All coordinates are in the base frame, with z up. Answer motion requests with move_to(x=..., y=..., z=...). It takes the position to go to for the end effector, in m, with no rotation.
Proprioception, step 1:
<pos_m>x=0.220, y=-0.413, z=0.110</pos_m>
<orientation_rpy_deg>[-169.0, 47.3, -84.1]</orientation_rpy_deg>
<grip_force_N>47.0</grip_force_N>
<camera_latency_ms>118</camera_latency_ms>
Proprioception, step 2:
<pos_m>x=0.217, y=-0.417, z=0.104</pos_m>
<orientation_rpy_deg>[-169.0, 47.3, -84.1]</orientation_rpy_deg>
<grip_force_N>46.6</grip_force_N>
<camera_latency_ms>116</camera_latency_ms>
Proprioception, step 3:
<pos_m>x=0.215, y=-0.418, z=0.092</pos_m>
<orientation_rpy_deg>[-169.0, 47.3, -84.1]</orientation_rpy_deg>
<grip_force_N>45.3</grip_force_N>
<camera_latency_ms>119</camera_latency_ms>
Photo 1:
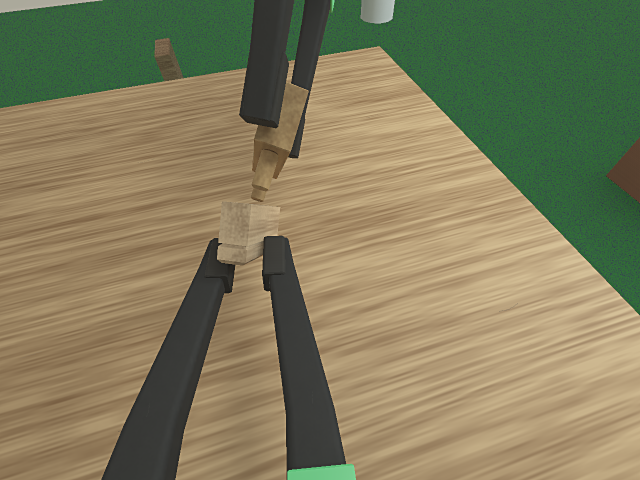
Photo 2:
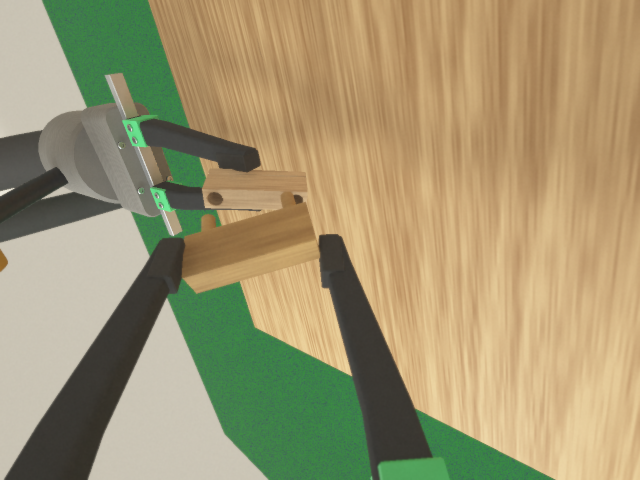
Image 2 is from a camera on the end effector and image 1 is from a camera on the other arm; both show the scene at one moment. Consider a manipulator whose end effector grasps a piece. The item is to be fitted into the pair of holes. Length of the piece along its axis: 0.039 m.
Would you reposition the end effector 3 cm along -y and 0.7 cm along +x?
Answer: move_to(x=0.222, y=-0.448, z=0.092)
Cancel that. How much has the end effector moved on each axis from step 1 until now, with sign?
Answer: x=-0.005, y=-0.005, z=-0.018
